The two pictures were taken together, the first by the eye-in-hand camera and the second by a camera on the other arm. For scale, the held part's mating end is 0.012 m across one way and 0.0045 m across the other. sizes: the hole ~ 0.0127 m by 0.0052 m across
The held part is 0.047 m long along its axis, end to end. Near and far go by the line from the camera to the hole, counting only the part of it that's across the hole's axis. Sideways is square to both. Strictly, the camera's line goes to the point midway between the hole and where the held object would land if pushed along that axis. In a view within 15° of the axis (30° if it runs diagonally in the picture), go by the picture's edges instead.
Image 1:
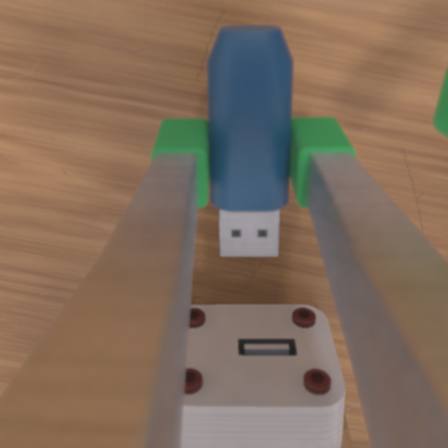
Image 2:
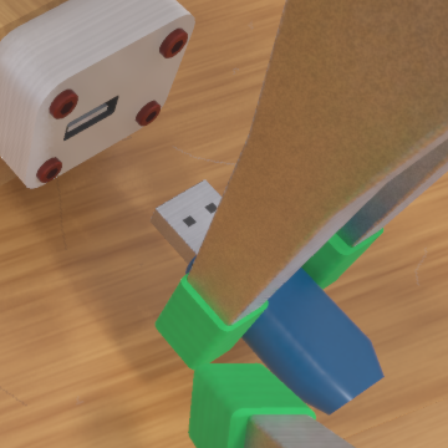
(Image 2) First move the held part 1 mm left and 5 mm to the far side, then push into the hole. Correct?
Not yet. That move goes the wrong way. Move the held part 1 mm left and 5 mm to the near side. Then slide it straight in.
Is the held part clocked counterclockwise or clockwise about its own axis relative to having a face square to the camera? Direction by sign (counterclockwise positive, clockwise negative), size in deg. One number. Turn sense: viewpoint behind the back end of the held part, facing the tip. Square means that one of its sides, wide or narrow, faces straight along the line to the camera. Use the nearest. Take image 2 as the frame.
-34.9
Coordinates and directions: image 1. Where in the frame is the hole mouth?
[267, 346]
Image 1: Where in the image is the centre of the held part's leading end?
[248, 251]
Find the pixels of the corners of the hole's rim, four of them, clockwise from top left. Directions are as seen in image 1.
[237, 338], [294, 338], [297, 355], [238, 355]
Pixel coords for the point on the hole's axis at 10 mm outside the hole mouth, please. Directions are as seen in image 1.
[267, 309]
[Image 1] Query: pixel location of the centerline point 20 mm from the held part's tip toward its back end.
[249, 164]
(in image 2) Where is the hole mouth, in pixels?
[91, 118]
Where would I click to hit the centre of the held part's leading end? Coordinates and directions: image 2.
[176, 199]
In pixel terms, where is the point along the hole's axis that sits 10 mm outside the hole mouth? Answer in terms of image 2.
[124, 153]
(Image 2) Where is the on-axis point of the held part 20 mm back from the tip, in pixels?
[248, 278]
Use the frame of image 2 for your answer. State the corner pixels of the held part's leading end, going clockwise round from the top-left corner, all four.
[155, 207], [205, 178], [197, 192], [148, 221]
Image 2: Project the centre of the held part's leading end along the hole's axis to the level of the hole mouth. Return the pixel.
[102, 122]
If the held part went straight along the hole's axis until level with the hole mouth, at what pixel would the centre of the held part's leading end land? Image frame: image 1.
[249, 335]
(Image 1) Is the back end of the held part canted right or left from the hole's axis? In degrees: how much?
0.9 degrees right
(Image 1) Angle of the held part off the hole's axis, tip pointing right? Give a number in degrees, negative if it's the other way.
-0.9
